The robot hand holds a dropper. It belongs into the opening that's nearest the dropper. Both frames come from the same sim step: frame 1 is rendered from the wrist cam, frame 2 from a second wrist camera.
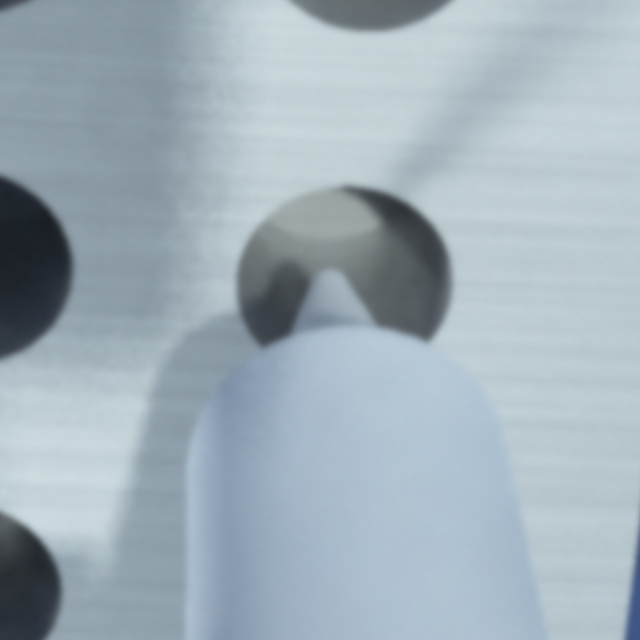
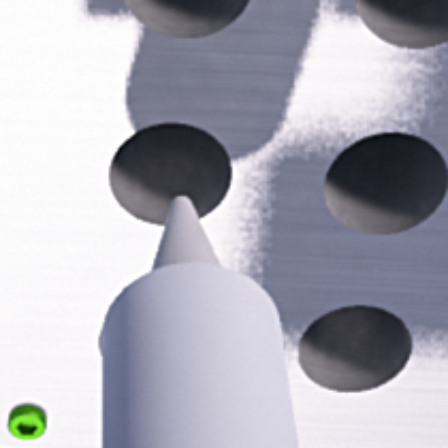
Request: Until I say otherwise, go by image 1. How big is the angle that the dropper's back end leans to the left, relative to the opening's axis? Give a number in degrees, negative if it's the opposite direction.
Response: 0

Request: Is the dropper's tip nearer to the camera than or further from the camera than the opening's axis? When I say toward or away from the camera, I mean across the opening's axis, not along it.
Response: nearer
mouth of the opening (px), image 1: (344, 284)
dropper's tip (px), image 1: (329, 285)
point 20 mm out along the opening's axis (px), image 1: (362, 446)
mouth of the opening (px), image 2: (170, 175)
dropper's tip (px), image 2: (181, 204)
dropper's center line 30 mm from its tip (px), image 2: (195, 392)
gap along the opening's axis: 3.2 mm
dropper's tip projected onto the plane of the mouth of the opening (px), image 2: (180, 187)
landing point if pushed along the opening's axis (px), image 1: (327, 262)

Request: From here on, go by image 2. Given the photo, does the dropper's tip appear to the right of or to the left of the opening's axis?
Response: right

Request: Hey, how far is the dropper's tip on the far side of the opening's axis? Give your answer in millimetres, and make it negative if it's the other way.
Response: 1.6
